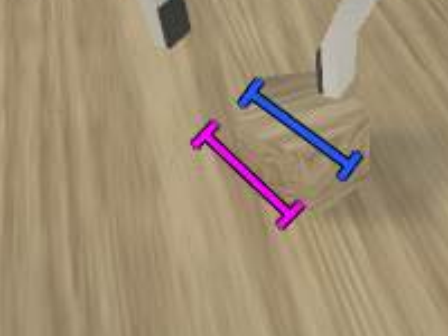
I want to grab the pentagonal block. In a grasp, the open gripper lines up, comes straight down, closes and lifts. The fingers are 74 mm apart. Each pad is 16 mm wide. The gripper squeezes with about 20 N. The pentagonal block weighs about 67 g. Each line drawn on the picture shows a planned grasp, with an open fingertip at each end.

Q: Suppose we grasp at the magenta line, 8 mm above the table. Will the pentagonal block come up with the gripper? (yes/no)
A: no
